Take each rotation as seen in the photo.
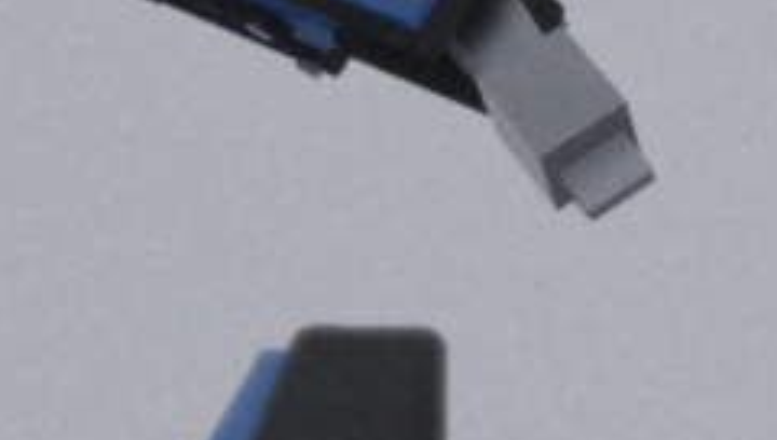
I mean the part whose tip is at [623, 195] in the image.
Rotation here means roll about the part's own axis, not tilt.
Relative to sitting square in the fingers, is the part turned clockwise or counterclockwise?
Clockwise
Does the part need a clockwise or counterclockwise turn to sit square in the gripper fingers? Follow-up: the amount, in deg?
16.3° counterclockwise
